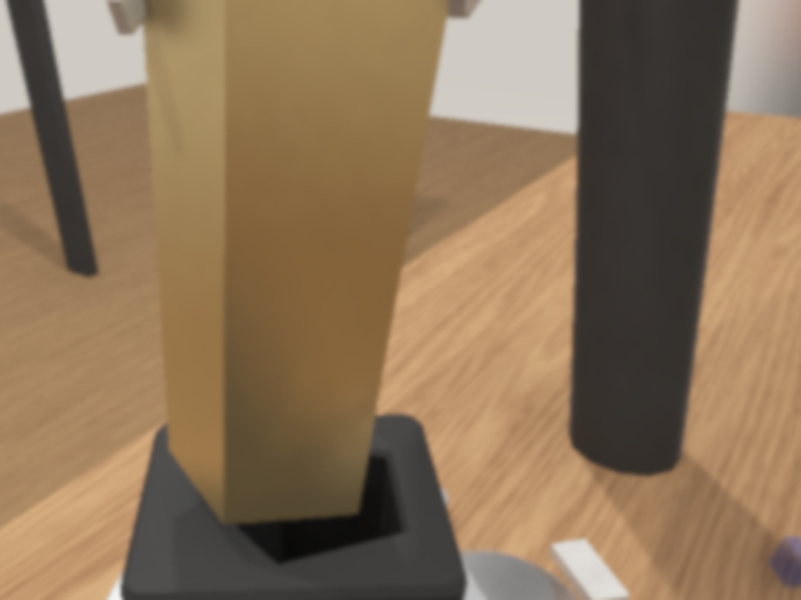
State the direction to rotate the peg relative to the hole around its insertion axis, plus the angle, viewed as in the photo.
counterclockwise, 7°

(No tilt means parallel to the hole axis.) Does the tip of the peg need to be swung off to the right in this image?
Yes.

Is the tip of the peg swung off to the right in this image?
No.

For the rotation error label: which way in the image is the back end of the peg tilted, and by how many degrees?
Right, 5°

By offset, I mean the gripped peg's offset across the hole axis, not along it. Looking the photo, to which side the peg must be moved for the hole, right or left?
Right

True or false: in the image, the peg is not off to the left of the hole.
False
